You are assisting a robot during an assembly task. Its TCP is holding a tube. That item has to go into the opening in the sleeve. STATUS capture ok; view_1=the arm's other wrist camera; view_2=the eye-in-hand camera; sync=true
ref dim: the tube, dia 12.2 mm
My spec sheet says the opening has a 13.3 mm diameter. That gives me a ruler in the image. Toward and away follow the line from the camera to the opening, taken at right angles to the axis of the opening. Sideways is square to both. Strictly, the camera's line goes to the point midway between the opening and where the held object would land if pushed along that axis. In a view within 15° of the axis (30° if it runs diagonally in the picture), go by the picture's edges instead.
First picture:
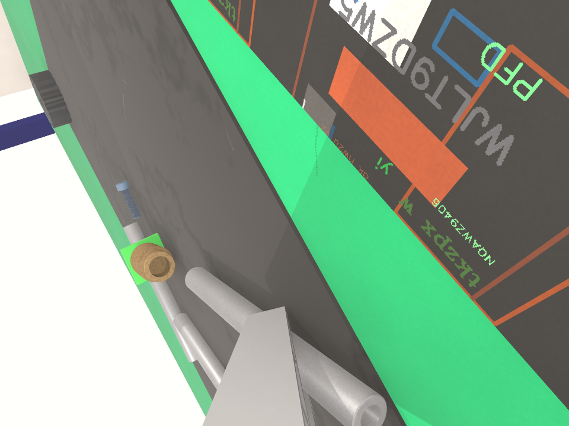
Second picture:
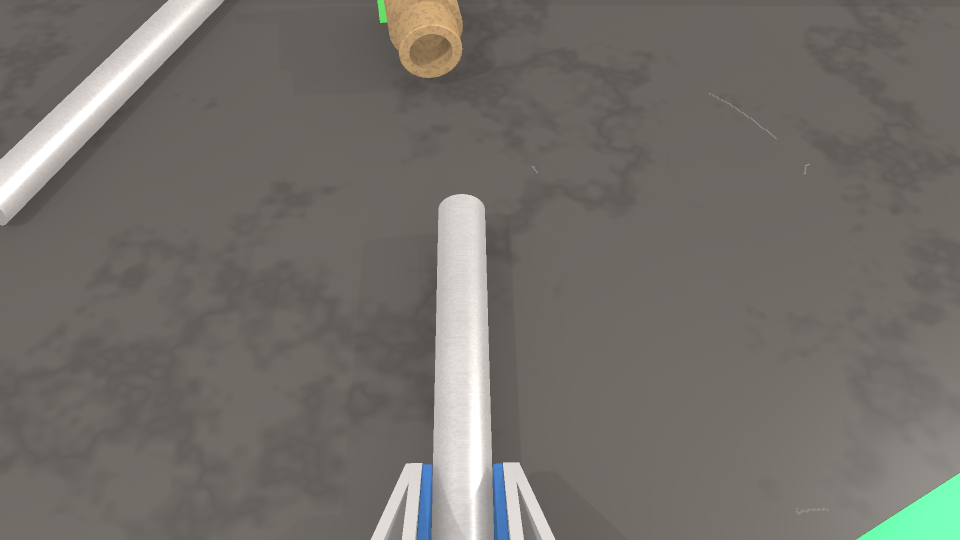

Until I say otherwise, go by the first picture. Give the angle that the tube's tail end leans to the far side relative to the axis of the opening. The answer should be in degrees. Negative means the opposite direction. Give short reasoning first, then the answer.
If it were straight, the tube would be seen about 20° from end-on
It's seen about 27° from end-on
Its tail end leans 27 - 20 = 7° to the far side, so its tip points to the near side
Final answer: 7
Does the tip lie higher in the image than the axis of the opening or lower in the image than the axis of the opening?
Higher
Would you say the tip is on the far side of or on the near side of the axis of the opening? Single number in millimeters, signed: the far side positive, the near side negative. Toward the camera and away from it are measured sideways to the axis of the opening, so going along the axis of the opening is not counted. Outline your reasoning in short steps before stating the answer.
The first picture: tip at [196, 278], opening at [160, 266]
The second picture: tip at [461, 210], opening at [431, 52]
Let g be the gap along the axis, d the offset away from the first picture's camera, and s the offset downward in the first picture
s ≈ -4.5 mm
In the first picture it looks 18.5 mm out along the axis: 0.26 g + 0.97 d + 0.03 s = 18.5
In the second picture it looks 40.6 mm out along the axis: 0.59 g + 0.35 d - 0.73 s = 40.6
Solving: g = 61.7 mm, d = 2.7 mm
Final answer: 2.7
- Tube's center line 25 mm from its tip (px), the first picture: [215, 293]
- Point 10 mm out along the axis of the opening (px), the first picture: [163, 268]
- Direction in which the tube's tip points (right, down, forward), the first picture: [-0.52, -0.16, 0.84]
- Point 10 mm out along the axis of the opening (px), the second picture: [435, 72]
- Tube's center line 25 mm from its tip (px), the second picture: [461, 285]
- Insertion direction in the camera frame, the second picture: [-0.16, -0.77, 0.62]
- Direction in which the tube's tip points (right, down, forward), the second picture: [-0.02, -0.78, 0.62]
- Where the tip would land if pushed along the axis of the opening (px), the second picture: [432, 66]
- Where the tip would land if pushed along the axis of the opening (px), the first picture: [167, 262]
